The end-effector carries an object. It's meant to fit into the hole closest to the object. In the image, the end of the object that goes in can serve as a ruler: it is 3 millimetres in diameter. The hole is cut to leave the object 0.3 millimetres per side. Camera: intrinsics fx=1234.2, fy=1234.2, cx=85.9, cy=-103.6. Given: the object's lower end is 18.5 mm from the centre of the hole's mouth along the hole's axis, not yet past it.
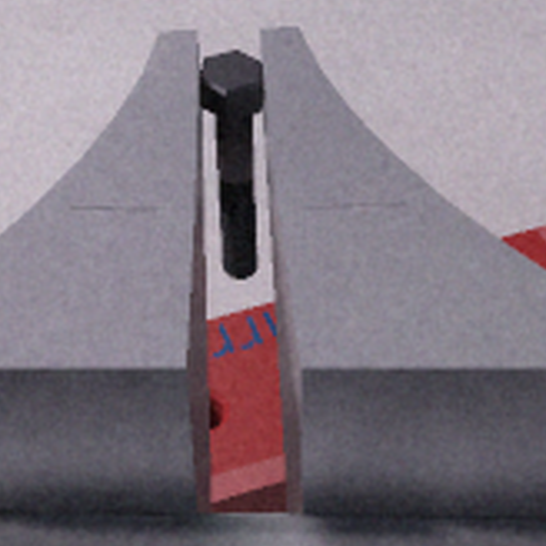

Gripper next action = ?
Move the object 4 mm left. Then slide it straight in.

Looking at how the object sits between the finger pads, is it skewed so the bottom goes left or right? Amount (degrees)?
0.0°

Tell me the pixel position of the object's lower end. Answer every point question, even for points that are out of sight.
x=240, y=266

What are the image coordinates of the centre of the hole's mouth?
x=204, y=409

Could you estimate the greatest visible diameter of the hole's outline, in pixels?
40

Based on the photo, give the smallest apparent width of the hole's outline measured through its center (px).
34

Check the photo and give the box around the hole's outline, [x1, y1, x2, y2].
[184, 392, 224, 427]

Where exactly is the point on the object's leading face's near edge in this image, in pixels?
x=241, y=280

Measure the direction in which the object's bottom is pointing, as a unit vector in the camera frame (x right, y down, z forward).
[0.09, 0.85, 0.51]

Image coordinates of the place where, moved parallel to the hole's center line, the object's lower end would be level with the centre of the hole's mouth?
x=246, y=410
